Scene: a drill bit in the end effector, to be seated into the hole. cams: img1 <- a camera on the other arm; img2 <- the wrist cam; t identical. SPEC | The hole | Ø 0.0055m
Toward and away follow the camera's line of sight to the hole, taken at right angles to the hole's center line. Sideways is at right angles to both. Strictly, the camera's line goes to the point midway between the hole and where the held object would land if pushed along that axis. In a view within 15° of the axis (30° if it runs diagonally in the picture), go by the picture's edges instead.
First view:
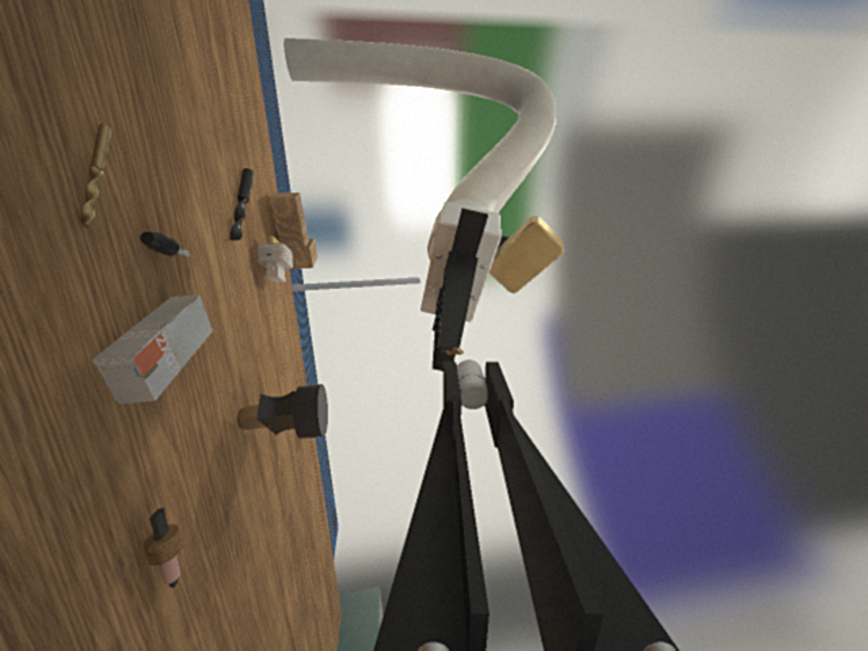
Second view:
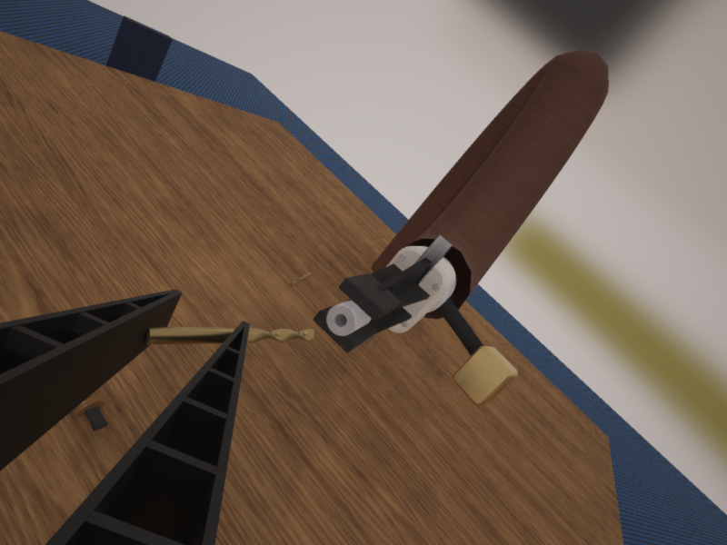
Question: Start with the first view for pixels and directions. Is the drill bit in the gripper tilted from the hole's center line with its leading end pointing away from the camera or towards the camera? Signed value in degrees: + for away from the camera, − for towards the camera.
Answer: -23.2
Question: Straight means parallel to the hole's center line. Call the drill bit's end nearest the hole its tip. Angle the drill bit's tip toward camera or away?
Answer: away
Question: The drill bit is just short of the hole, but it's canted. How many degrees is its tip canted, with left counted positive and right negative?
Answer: -13.3°
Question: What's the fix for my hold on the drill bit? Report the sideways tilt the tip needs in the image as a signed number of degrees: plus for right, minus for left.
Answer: -13.3°
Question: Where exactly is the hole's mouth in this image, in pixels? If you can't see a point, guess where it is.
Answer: (468, 371)
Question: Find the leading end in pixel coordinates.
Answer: (460, 350)
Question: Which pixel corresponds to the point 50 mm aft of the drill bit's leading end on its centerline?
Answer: (444, 351)
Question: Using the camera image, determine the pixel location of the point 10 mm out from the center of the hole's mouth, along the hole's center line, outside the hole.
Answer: (466, 362)
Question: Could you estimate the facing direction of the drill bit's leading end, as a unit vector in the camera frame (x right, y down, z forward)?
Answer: [0.15, -0.09, -0.98]
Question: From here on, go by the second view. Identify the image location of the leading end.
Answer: (311, 335)
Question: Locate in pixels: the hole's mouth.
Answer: (340, 320)
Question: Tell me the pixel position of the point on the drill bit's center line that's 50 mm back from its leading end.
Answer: (168, 335)
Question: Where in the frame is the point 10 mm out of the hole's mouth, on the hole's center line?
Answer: (331, 324)
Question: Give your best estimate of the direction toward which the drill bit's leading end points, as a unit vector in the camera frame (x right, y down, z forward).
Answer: [0.68, 0.11, 0.72]
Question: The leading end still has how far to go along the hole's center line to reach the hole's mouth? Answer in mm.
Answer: 25 mm
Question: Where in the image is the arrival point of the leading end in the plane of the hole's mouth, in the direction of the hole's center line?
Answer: (337, 323)
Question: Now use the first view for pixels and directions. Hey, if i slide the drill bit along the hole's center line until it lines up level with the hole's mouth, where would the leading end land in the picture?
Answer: (464, 371)
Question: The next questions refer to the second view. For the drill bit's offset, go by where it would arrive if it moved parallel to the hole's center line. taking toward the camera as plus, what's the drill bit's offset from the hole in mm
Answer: -2 mm
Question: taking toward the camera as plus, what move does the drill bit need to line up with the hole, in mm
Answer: +2 mm
